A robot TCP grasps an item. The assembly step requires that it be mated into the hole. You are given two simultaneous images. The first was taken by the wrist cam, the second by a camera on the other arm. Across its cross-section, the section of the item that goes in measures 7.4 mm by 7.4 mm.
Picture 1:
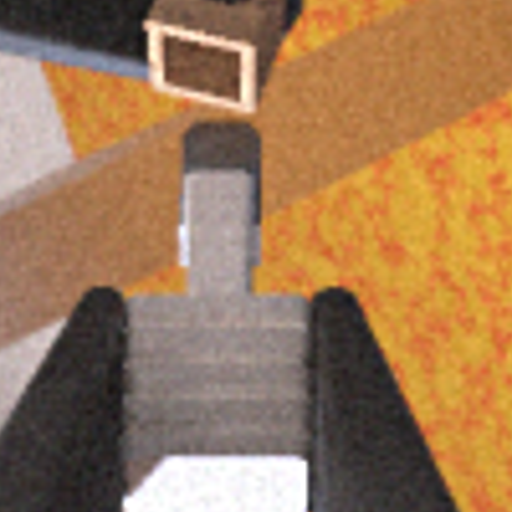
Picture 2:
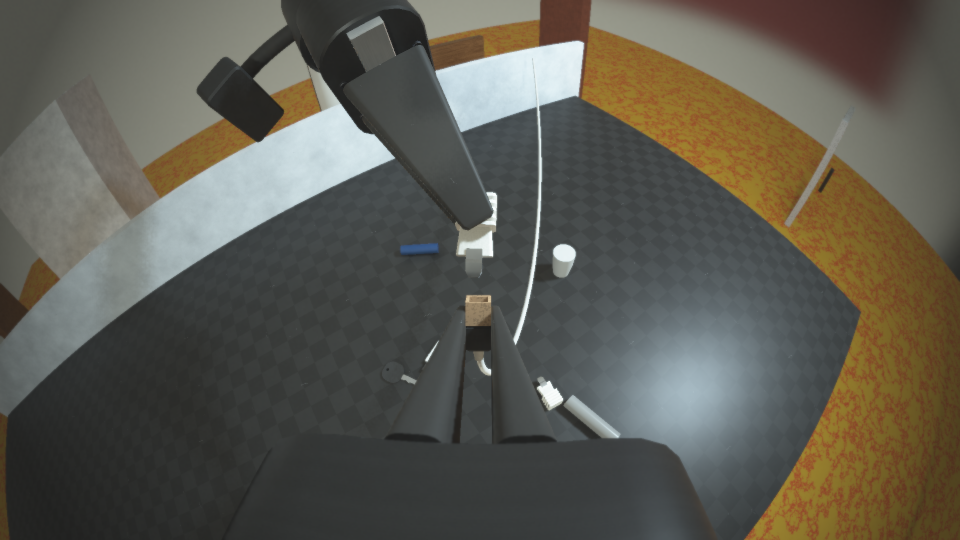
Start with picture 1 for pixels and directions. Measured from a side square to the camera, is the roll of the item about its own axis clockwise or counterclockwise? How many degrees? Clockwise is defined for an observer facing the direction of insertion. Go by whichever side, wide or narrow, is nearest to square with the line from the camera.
Hard to tell from this view: somewhere between 10 deg clockwise and 19 deg counterclockwise. A closer look or another angle would help.
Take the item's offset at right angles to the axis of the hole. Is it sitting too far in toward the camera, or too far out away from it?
Too far in toward the camera
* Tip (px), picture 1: (221, 133)
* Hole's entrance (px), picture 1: (201, 68)
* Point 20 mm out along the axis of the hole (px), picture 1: (134, 223)
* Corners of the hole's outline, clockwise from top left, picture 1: (159, 32), (239, 51), (241, 102), (164, 84)
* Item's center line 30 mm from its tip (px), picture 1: (218, 411)
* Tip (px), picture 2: (473, 277)
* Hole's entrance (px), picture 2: (478, 299)
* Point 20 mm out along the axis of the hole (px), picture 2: (478, 255)
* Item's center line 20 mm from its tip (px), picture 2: (475, 234)
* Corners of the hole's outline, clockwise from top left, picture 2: (469, 296), (487, 296), (487, 301), (468, 301)
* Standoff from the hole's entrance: 8.9 mm
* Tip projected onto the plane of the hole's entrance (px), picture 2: (473, 295)
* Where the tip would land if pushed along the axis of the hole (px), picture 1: (249, 65)
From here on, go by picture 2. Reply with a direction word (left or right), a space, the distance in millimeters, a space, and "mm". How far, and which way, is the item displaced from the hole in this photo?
left 2.1 mm
